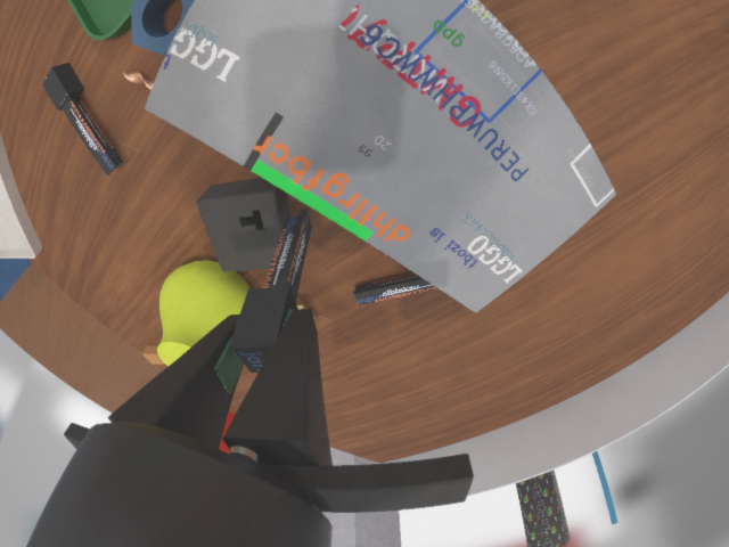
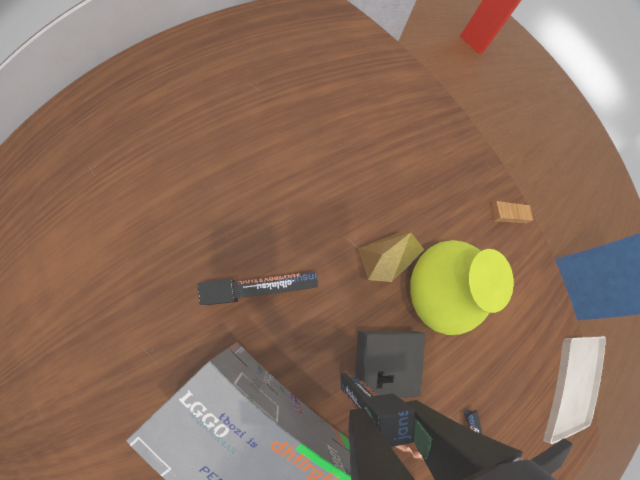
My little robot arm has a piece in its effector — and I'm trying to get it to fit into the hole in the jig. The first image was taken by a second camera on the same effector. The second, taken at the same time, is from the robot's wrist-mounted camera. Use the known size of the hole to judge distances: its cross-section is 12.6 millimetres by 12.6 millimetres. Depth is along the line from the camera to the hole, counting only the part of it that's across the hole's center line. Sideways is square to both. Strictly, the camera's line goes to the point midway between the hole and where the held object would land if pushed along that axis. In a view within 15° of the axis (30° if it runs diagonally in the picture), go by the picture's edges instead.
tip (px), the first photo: [299, 219]
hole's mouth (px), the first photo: [251, 221]
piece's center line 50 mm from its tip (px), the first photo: [281, 281]
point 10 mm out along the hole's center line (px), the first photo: [245, 231]
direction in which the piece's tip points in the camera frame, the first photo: [-0.03, -0.65, 0.76]
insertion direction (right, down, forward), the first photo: [-0.03, -0.65, 0.76]
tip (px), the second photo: [348, 380]
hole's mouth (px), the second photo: [385, 379]
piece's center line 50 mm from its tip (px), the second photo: [369, 402]
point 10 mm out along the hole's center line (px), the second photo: [390, 383]
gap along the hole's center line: 1.0 mm
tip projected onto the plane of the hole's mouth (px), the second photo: [348, 379]
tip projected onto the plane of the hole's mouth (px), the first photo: [299, 218]
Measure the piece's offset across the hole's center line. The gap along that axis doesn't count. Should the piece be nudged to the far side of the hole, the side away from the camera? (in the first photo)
Yes
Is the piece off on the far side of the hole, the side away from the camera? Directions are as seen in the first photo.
No
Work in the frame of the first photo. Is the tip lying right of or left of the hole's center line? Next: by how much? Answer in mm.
right, 24.1 mm
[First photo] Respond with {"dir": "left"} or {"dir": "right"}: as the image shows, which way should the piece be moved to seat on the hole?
{"dir": "left"}
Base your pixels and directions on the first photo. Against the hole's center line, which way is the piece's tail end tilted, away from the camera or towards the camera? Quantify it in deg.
0°
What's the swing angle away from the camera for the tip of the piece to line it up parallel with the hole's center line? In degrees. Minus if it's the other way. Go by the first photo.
0
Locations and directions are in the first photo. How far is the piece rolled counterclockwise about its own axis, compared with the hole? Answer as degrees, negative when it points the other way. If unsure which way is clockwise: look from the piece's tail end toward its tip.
4
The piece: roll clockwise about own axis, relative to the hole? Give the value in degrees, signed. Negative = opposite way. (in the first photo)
-4
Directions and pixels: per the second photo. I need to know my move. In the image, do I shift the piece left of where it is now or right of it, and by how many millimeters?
Right of it, 27.9 mm
